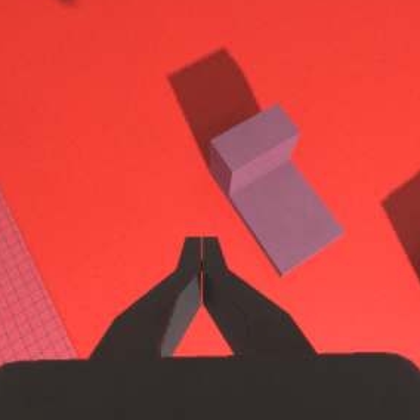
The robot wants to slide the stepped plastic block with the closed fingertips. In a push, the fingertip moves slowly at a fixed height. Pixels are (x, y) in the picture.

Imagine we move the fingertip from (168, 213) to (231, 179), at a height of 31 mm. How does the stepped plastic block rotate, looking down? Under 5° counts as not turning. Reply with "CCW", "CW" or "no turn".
no turn
